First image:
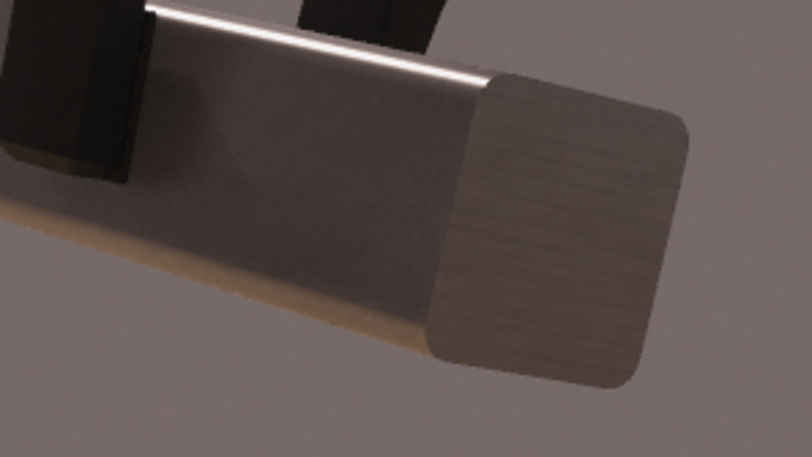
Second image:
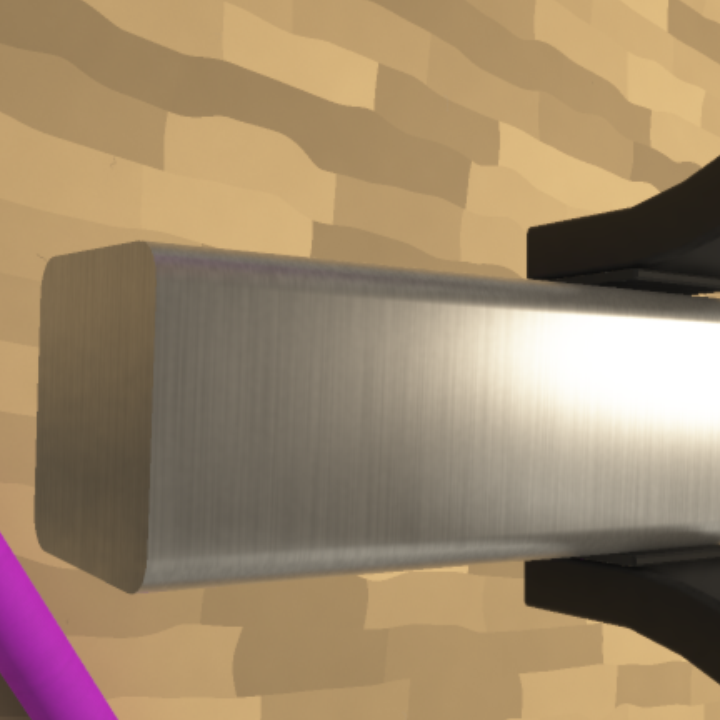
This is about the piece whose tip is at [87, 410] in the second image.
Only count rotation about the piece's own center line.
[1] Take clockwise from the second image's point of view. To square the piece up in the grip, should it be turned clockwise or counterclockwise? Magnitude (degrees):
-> Counterclockwise, 3°
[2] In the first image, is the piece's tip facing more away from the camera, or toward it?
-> Toward
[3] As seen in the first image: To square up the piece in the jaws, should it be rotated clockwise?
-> No
